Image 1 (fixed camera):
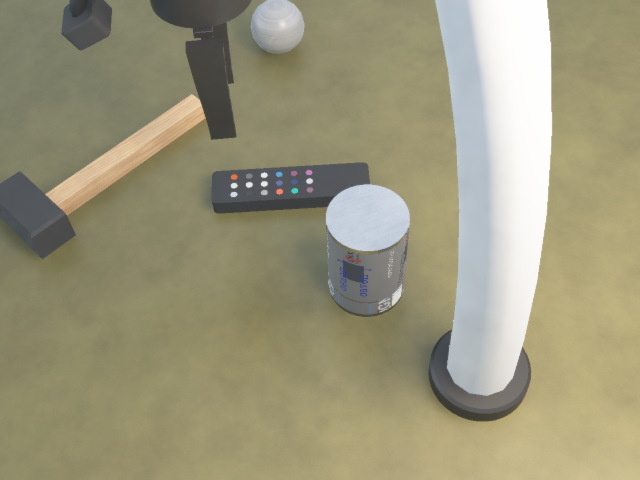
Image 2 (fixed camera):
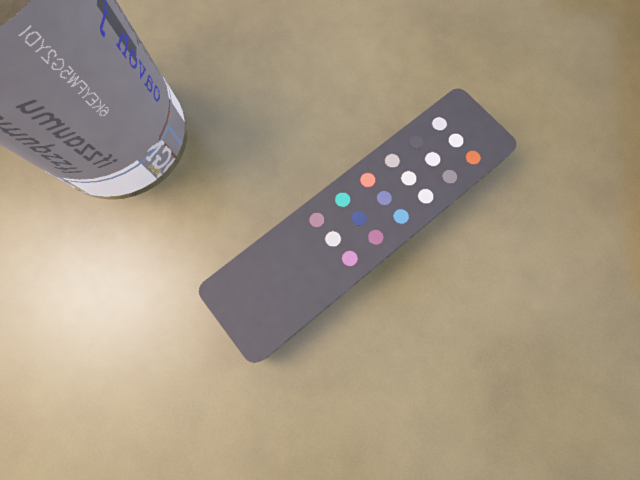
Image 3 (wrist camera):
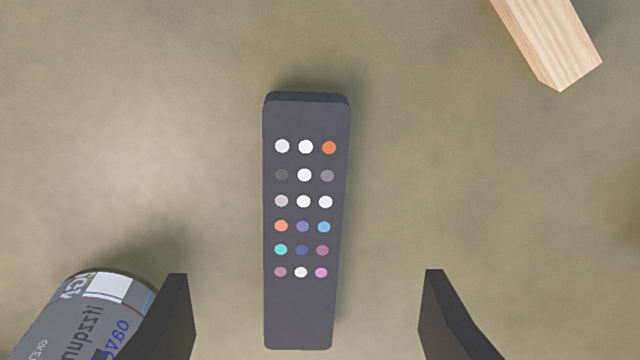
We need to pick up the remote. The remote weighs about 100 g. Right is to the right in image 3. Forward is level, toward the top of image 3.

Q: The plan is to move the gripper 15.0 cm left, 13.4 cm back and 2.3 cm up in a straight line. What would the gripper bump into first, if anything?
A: Nothing
